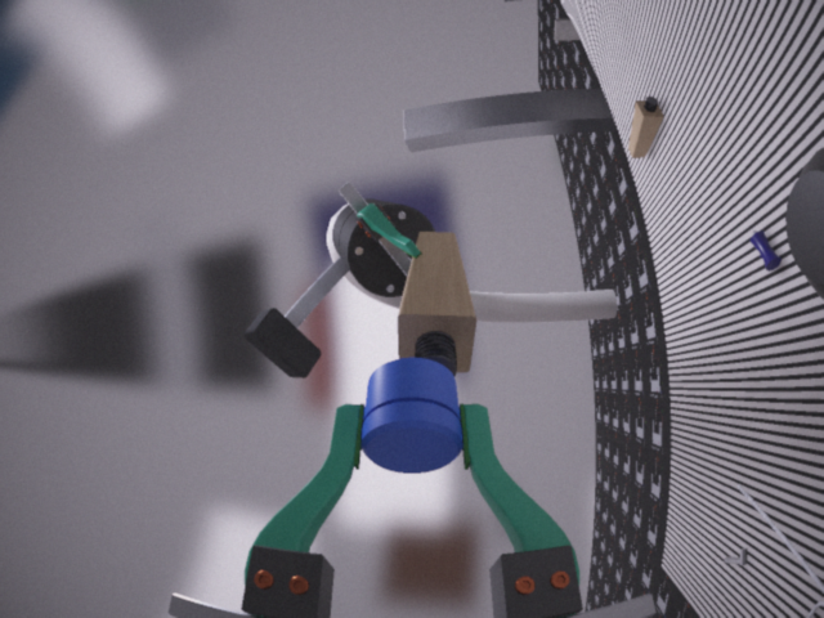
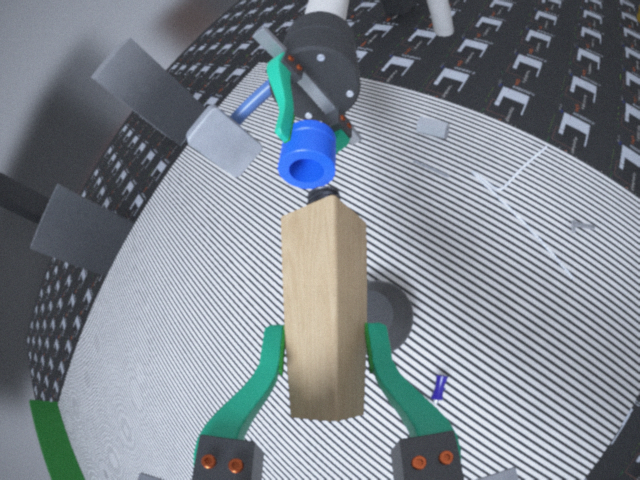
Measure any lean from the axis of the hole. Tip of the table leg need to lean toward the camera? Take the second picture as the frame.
No
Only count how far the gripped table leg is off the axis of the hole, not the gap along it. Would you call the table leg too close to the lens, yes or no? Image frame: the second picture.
No
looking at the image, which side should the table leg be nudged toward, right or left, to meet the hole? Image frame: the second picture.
left
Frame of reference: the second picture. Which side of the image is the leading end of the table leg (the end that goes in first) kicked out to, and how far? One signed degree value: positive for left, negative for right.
3°
